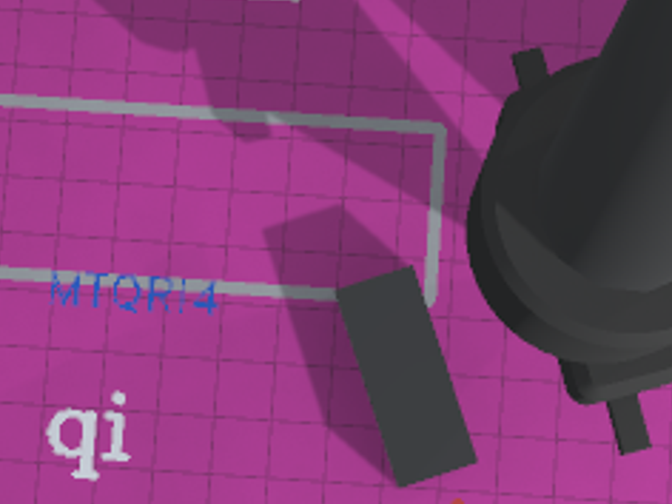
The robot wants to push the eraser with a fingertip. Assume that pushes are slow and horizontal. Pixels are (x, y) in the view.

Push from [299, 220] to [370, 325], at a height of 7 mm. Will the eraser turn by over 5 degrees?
No
